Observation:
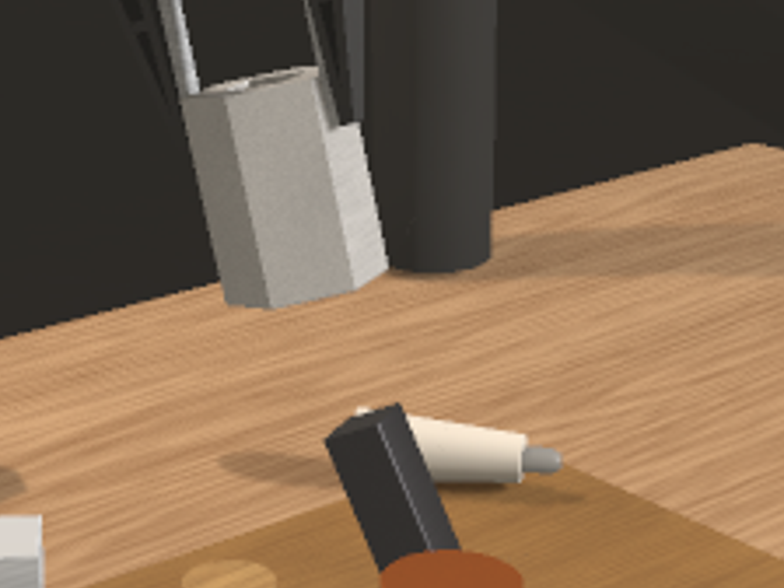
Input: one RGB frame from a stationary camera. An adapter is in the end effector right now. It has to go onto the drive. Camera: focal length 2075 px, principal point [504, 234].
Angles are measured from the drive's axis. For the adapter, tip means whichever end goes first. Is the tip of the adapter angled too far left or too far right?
Too far left
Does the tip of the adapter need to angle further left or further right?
Further right
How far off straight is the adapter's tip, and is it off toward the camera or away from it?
4°, away from the camera
